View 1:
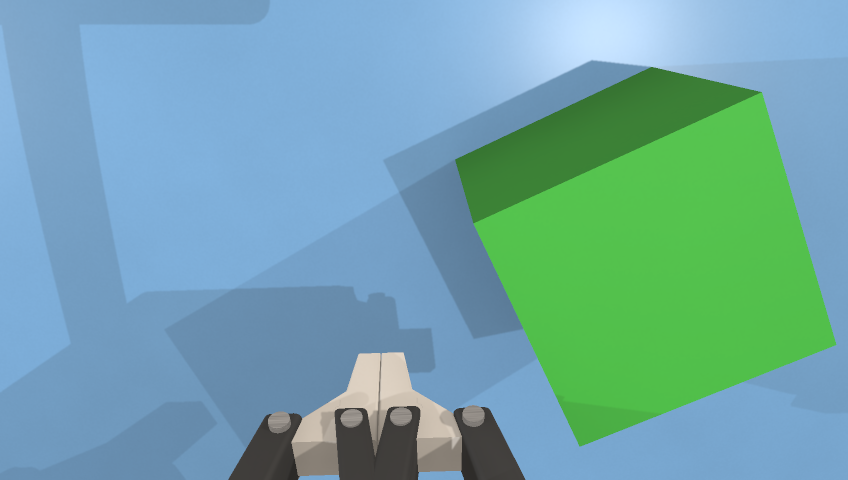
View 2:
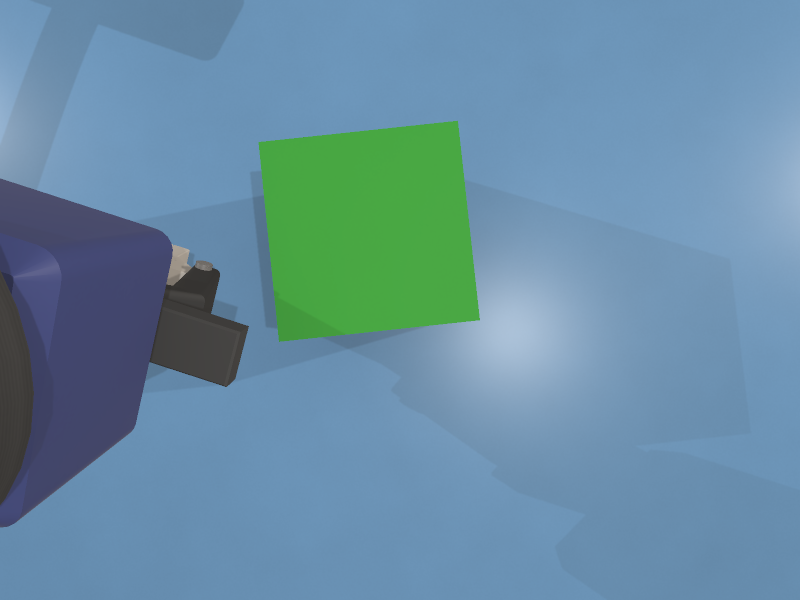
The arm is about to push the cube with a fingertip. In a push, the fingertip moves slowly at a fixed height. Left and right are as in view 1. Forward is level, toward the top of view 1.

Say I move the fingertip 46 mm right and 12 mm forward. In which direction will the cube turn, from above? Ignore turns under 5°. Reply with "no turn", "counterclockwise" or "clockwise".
counterclockwise
